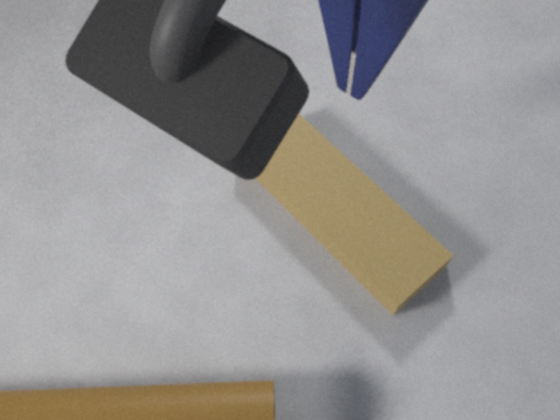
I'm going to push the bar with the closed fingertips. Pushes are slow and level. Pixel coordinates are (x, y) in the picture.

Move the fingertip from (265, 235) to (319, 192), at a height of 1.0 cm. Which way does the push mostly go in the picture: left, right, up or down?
right

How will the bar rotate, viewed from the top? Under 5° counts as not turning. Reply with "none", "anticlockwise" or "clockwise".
clockwise
